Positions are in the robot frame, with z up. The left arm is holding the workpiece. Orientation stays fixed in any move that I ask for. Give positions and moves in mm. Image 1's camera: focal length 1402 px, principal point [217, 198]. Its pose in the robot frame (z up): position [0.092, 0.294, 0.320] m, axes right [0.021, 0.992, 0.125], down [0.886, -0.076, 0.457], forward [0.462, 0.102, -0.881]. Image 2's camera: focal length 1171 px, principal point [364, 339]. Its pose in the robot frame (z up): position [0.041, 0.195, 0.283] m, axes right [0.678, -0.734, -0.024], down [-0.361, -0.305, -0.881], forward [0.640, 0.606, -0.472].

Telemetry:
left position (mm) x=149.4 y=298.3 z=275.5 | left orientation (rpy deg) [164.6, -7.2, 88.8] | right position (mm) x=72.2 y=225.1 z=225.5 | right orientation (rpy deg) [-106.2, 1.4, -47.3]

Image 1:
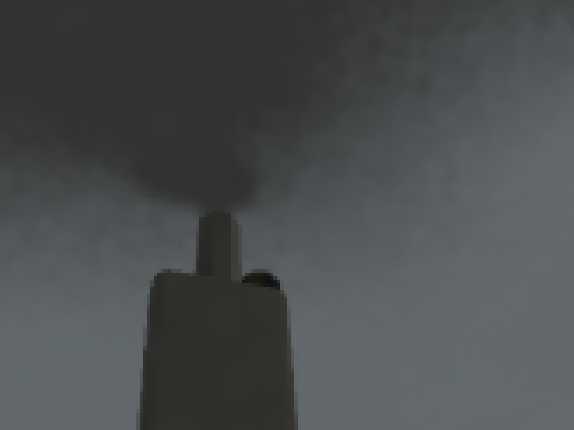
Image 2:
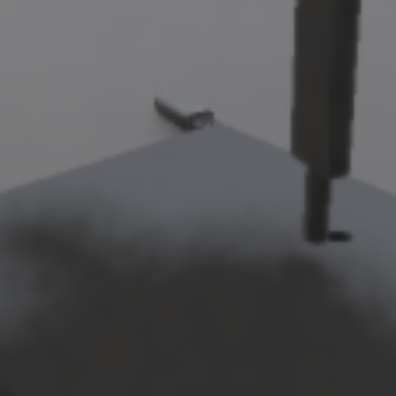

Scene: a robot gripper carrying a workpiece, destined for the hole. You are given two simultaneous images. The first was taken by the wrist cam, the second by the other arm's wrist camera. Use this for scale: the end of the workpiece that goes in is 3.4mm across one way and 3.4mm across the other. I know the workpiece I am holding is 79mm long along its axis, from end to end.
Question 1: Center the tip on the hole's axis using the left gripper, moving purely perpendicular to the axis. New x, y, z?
x=158.1 y=301.9 z=275.8
